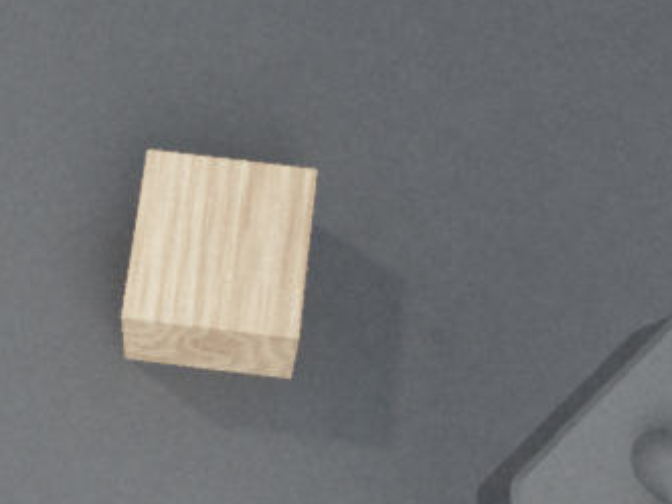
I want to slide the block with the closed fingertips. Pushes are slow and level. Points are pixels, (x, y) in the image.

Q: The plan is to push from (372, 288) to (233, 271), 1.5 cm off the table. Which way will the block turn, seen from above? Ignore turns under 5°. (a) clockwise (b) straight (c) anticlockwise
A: b

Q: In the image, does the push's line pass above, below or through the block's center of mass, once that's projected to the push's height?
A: Through it

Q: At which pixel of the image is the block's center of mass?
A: (219, 265)
